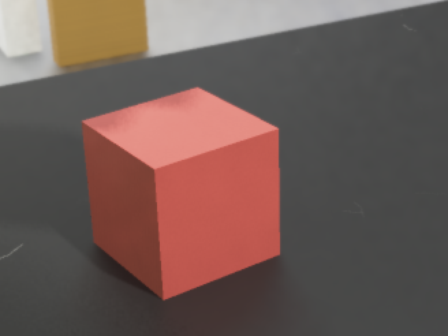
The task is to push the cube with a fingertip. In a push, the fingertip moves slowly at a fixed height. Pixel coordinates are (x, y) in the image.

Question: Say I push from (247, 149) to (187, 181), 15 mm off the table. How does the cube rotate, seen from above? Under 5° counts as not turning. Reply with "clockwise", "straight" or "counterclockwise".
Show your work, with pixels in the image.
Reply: In the image, it goes mostly left.
The center of mass is at (181, 188). Projected to the push's height, it's at (182, 204).
The push's line passes above the center of mass.
Pushing left, above the center of mass, turns it counterclockwise.
Answer: counterclockwise
